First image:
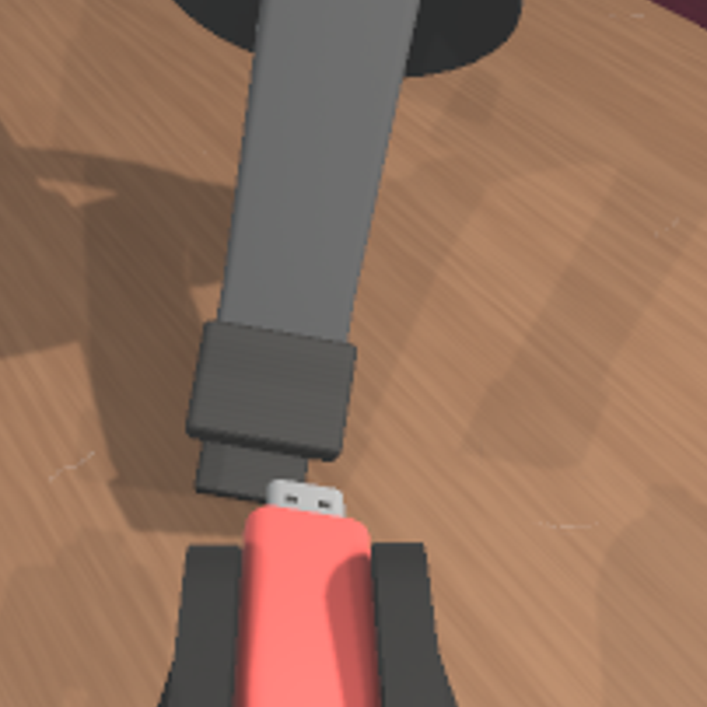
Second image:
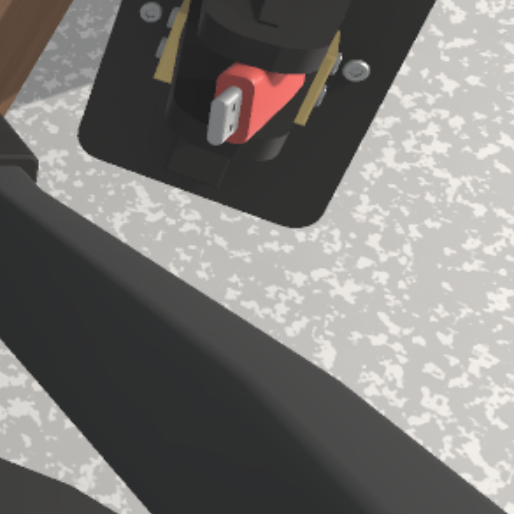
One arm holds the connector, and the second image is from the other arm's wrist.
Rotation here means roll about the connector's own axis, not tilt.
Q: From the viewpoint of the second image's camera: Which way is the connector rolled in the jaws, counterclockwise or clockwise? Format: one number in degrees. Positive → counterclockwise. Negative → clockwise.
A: 12
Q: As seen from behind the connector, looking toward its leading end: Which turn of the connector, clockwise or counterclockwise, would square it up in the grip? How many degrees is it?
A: 12° counterclockwise
